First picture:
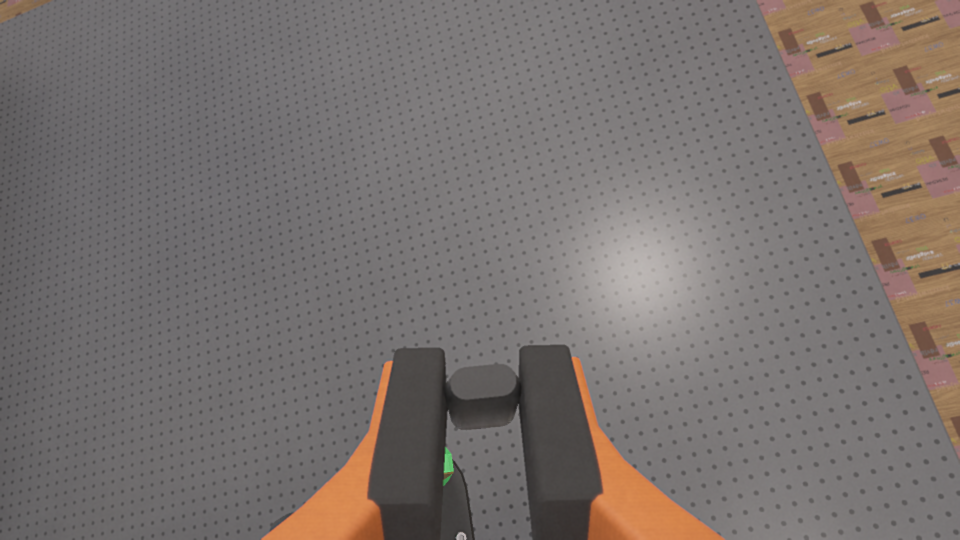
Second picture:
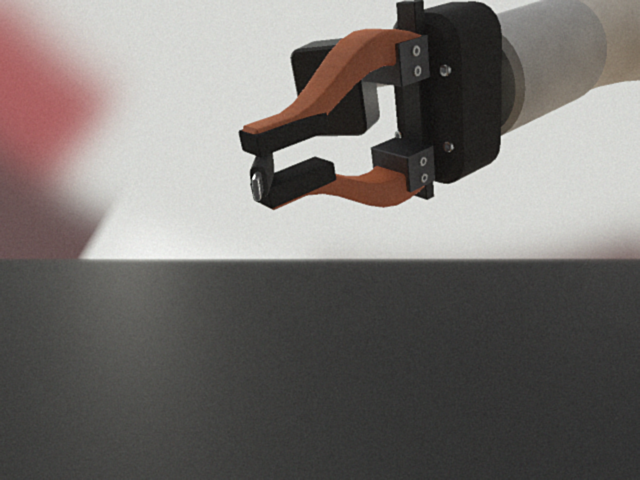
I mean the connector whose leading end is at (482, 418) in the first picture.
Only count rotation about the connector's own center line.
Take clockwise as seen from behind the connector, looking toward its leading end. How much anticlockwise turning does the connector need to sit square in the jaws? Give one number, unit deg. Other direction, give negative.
-5

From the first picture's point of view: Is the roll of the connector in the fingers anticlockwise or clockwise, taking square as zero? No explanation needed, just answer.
anticlockwise

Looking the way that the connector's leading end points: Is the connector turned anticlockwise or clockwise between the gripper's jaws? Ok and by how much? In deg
anticlockwise, 5 deg

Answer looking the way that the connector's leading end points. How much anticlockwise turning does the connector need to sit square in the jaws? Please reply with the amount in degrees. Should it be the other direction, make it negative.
-5
